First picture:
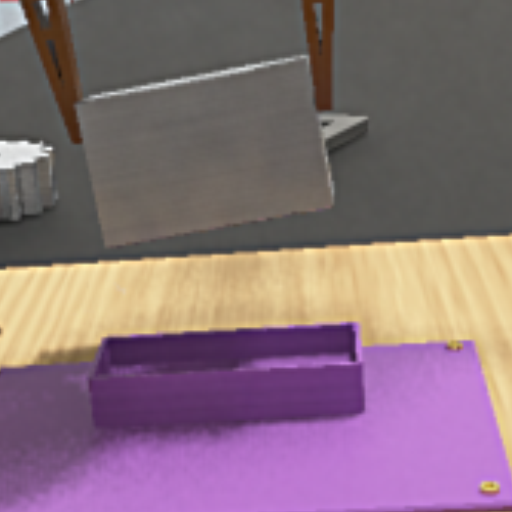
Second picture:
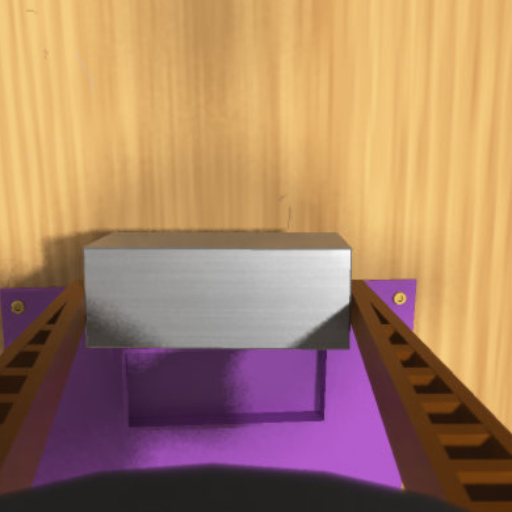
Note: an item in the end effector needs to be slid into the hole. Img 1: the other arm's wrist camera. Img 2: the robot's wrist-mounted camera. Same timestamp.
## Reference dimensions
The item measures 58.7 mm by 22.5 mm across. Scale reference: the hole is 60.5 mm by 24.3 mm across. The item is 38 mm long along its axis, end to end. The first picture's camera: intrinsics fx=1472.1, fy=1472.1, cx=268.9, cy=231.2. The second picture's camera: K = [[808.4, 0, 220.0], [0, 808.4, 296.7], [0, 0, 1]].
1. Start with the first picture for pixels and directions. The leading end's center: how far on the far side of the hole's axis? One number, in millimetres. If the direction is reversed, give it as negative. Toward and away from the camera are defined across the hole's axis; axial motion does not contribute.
41.5
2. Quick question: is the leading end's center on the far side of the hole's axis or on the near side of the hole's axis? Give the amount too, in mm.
far side, 41.5 mm
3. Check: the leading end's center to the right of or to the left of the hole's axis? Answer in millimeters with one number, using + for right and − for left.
1.6
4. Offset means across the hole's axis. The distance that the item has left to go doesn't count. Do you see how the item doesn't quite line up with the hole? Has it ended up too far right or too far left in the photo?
It's ended up too far right.
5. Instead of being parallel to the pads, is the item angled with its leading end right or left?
right
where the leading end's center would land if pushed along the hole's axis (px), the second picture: (220, 256)
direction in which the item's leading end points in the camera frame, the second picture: [0.05, -0.17, 0.98]
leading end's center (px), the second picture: (224, 274)
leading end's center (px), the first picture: (222, 221)
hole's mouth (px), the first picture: (227, 349)
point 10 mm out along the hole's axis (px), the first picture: (223, 309)
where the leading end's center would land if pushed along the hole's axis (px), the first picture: (228, 291)
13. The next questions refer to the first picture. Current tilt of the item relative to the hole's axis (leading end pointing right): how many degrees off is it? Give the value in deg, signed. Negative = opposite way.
6
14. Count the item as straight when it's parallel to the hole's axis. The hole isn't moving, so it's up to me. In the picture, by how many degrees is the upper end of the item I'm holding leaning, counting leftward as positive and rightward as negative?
6°
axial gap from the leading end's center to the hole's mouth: 19.2 mm
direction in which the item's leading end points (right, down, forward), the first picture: [0.19, 0.97, 0.15]
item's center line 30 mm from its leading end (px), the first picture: (200, 107)
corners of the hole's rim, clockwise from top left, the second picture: (125, 353), (327, 347), (324, 420), (128, 427)
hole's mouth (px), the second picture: (227, 388)
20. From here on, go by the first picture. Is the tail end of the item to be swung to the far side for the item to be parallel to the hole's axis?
no
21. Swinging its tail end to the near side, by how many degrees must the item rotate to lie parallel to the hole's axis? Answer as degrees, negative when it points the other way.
9
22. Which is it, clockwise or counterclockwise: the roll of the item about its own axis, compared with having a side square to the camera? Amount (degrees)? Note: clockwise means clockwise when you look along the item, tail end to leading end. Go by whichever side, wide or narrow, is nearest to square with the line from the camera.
clockwise, 6°
